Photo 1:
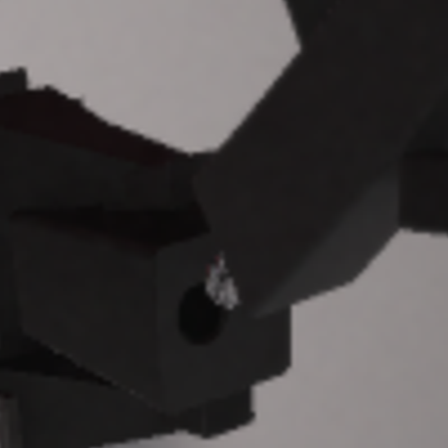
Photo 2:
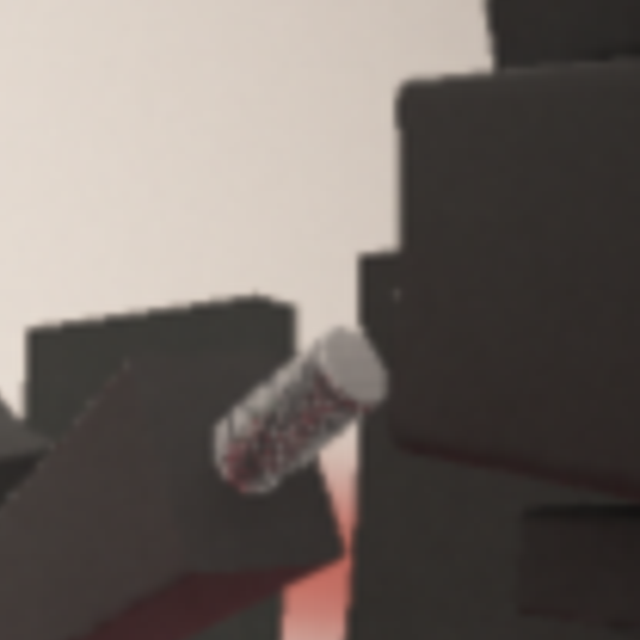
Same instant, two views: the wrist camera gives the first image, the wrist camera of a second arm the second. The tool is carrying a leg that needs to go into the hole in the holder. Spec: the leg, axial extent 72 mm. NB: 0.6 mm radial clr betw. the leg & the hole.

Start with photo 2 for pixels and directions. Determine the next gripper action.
Tilt the leg's tail end 34° up in the image and 3° closer to the camera, pivoting on its leading end. Move the leg 6.9 mm up in the image and 1.6 mm farther from the camera. Then slide it straight in.
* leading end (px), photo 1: (226, 283)
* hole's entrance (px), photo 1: (203, 312)
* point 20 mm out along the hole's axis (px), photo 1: (271, 336)
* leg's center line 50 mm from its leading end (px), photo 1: (390, 91)
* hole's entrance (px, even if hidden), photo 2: (461, 289)
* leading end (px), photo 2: (355, 365)
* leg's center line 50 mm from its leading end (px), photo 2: (73, 585)
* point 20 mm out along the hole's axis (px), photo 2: (298, 279)
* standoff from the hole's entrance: 10.6 mm
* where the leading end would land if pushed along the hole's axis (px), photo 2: (445, 377)
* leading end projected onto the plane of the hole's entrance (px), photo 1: (191, 273)

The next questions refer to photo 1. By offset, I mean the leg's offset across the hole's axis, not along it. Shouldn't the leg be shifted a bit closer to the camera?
No
